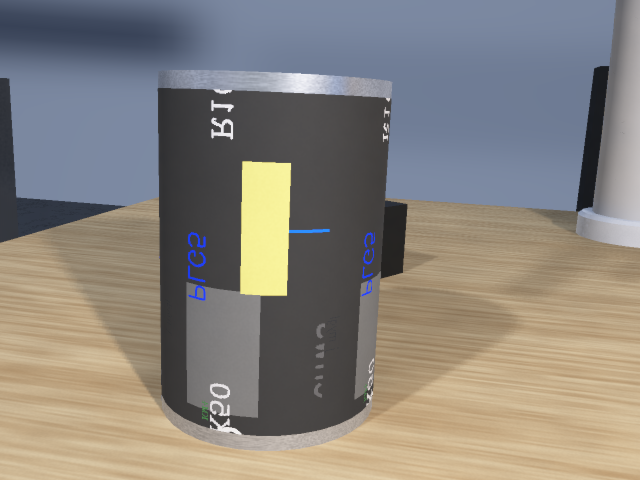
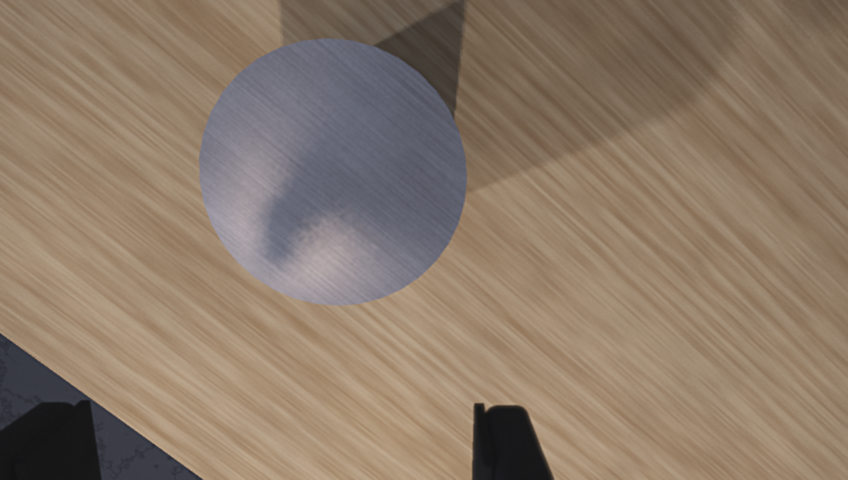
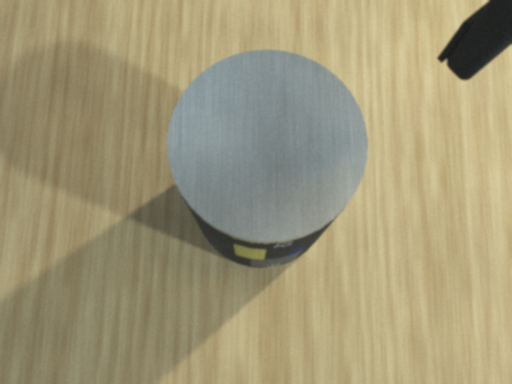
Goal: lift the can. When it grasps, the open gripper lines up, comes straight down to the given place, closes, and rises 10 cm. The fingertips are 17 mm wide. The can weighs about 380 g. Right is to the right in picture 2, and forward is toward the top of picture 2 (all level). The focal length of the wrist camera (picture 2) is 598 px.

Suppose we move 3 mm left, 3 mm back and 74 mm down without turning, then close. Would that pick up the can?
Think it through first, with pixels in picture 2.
Open fingertips: (228, 307) and (443, 308)
Their height above the table: 114 mm
Way in: clear.
Between the pads: nothing. They close 4 mm short of it.
Answer: No
